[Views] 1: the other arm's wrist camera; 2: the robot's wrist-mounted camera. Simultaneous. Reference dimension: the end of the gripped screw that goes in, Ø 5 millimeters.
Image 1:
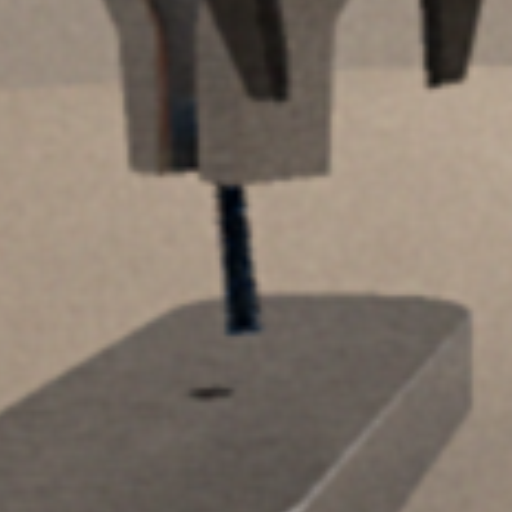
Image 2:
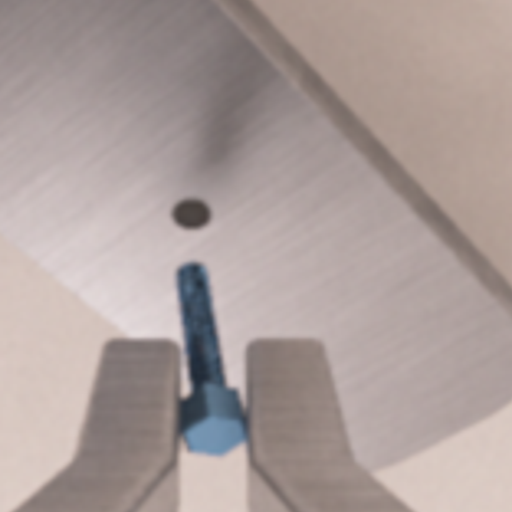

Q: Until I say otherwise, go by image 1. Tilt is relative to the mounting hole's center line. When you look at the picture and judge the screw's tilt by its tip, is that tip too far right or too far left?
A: The tip is too far right.

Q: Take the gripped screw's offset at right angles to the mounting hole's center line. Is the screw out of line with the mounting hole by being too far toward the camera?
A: No

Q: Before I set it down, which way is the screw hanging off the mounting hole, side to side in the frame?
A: Right

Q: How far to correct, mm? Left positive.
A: 4.5 mm

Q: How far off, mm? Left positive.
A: -4.5 mm

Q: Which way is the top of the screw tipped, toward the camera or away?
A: away

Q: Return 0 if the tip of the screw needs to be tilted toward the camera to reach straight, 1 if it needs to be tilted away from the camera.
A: 1

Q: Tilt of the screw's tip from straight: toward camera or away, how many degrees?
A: Toward, 6°
